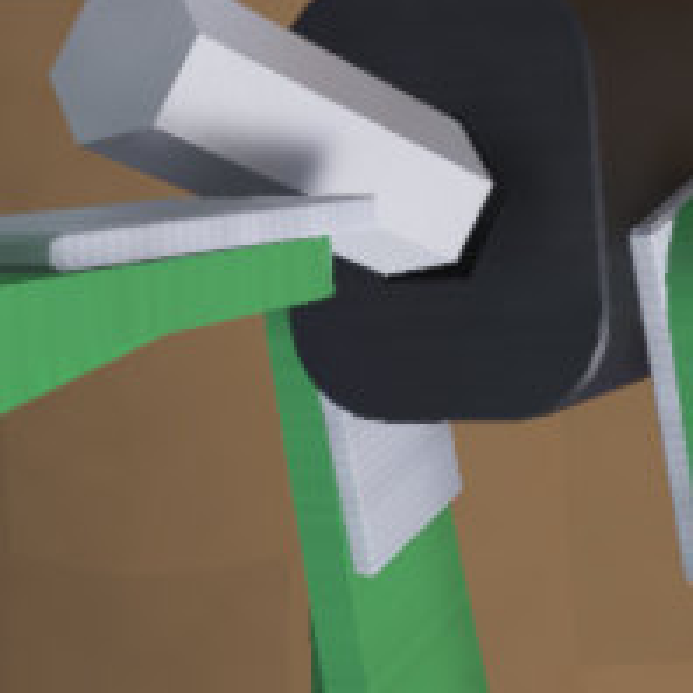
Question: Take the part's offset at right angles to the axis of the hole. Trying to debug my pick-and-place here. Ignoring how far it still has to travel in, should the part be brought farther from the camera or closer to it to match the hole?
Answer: Farther
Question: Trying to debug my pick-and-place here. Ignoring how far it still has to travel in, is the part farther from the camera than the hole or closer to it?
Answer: Closer
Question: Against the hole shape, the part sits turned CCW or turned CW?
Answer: CCW
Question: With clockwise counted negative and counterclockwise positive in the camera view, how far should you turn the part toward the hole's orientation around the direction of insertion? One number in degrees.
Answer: -6.7°
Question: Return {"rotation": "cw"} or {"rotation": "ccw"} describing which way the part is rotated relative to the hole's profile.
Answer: {"rotation": "ccw"}
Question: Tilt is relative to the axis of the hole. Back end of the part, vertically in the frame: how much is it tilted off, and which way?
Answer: 20.7°, up
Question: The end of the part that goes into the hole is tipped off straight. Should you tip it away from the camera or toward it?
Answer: away
